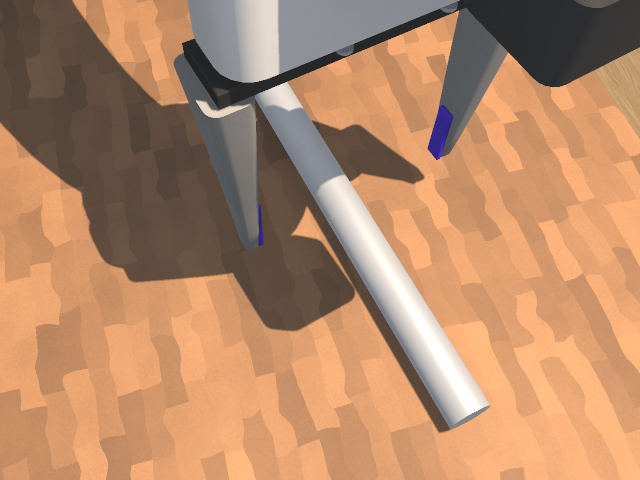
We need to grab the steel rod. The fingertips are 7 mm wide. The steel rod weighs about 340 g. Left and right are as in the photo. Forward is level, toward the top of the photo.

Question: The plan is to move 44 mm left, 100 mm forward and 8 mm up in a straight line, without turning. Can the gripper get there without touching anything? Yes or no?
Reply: Yes
